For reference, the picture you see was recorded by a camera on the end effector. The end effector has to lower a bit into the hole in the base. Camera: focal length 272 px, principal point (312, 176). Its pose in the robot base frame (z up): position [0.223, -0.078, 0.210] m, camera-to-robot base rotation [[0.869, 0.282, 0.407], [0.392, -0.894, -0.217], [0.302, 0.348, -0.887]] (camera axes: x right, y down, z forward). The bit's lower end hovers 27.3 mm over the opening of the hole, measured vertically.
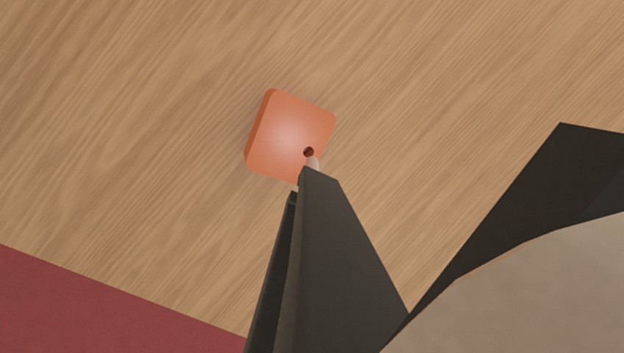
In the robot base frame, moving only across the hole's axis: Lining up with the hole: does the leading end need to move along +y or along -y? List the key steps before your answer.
Move right ≈ 5.6 mm, along [0.91, 0.41, 0.00]
Move toward the bottom of the picture ≈ 0.3 mm, along [0.41, -0.91, 0.00]
y: 5.6 × 0.41 + 0.3 × -0.91 = 2.0 mm
Answer: +y
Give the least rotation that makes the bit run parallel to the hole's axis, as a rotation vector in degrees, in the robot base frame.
[-6, 17, 0]
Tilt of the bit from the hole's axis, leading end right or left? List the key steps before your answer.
Leading end at (311, 162)
10 mm back along its center line: (311, 166)
If it were straight, that would be at (316, 166)
The difference has a component of 4.0 px left
At about 1.32 px/mm, that's 4.0 / 1.32 = 3.0 mm
Its rear end leans asin(3.0 / 10) = 17° that way, so its leading end points right
Answer: Right
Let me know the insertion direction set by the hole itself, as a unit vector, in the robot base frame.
[0.00, 0.00, -1.00]
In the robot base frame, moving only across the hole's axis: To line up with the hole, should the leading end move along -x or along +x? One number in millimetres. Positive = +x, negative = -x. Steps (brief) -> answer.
Move right ≈ 5.6 mm, along [0.91, 0.41, 0.00]
Move toward the bottom of the picture ≈ 0.3 mm, along [0.41, -0.91, 0.00]
x: 5.6 × 0.91 + 0.3 × 0.41 = 5.2 mm
Answer: 5.2
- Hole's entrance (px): (308, 152)
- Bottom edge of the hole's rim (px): (308, 157)
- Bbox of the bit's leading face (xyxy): [306, 157, 317, 166]
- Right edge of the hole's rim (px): (314, 151)
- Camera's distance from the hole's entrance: 23.3 cm
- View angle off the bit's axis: 17°
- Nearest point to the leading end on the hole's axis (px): (318, 161)
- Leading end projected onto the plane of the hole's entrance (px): (302, 152)
